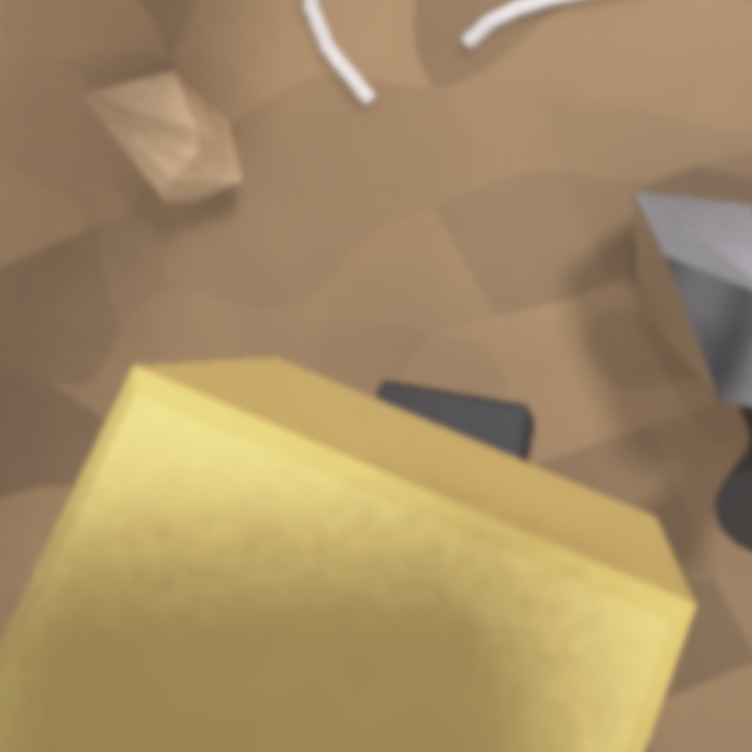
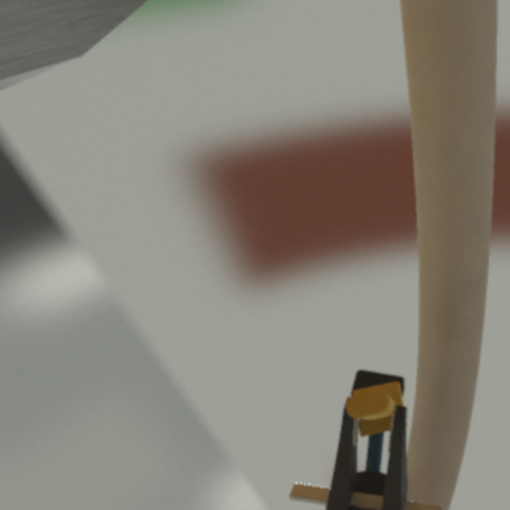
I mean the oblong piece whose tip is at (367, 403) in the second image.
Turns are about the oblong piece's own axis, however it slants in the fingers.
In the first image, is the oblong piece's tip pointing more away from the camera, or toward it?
away
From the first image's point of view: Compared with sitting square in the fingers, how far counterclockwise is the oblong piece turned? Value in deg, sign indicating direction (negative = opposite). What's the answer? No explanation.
-22
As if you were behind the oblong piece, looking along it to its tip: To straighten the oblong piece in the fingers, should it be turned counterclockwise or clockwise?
counterclockwise
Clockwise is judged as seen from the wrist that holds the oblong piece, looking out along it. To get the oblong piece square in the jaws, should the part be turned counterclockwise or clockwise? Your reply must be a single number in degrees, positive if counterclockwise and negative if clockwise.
+22
